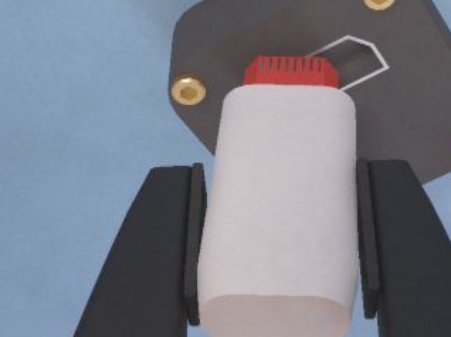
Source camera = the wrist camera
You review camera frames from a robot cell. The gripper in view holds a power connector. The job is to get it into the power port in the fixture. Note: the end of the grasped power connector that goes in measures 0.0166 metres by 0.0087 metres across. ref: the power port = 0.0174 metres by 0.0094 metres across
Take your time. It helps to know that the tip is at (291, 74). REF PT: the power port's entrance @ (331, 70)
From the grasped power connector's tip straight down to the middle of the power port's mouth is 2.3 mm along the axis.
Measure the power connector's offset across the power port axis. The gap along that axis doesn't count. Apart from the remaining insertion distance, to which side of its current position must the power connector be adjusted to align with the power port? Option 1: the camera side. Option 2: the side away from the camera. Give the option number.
2
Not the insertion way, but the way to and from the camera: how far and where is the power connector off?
2.1 mm too close to the camera
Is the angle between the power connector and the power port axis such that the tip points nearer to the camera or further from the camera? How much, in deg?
3° nearer
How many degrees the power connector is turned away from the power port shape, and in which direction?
30° clockwise
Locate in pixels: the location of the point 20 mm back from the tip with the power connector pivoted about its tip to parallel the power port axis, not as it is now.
(299, 152)
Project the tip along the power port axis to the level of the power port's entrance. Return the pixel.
(290, 66)
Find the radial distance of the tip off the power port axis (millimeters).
7.5
